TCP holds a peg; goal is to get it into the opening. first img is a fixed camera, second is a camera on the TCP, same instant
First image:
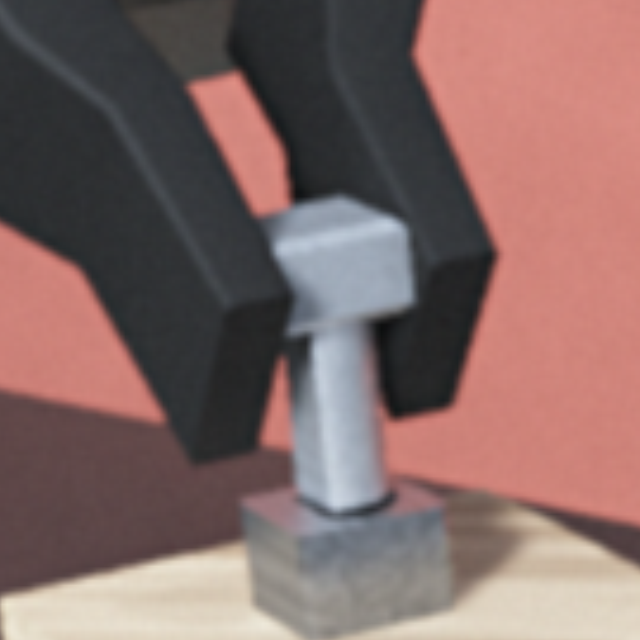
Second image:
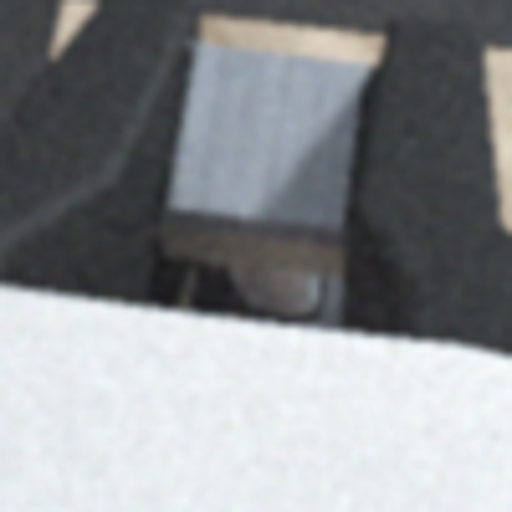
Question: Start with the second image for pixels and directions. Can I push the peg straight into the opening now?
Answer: Yes. It's lined up and straight, so push it straight in.

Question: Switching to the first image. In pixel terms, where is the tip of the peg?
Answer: x=341, y=499

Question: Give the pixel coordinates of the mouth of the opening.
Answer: x=342, y=502

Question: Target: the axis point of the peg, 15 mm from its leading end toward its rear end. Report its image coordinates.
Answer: x=324, y=348

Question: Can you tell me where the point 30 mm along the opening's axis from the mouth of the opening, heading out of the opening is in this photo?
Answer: x=309, y=195

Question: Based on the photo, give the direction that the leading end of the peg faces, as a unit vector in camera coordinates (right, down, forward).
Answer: [0.11, 0.92, 0.37]

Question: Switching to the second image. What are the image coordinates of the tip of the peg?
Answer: x=288, y=262

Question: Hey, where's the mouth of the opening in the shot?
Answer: x=288, y=261

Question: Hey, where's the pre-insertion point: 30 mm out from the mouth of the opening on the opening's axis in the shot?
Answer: x=263, y=120

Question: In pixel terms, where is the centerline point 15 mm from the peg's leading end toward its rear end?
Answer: x=277, y=201

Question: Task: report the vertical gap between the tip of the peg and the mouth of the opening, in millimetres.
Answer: 0

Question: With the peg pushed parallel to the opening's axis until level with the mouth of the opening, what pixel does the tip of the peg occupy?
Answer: x=288, y=263

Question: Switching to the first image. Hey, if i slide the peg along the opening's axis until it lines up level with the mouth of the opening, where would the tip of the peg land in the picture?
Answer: x=341, y=501
